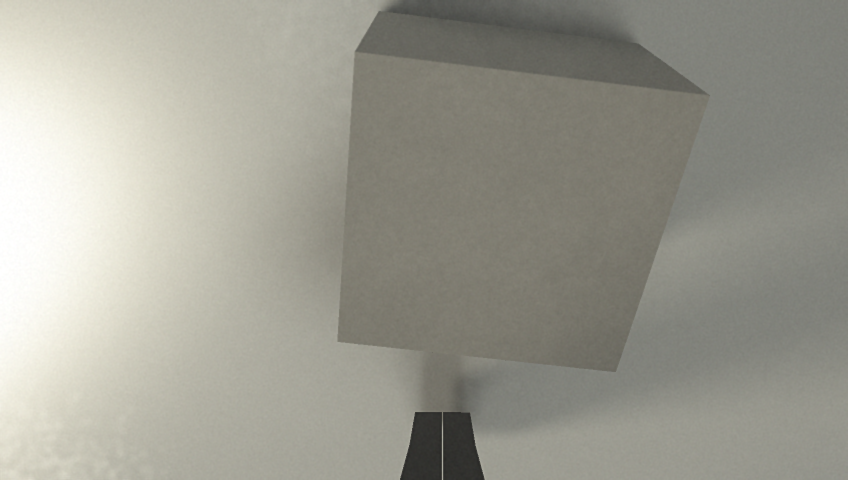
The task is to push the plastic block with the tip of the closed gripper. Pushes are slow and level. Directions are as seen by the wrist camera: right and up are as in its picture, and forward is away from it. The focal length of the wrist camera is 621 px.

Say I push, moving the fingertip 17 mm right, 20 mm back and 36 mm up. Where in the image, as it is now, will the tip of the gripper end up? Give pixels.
(551, 255)

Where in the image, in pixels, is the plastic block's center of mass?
(494, 186)

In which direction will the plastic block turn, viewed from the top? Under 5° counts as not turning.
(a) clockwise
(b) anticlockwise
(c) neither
b
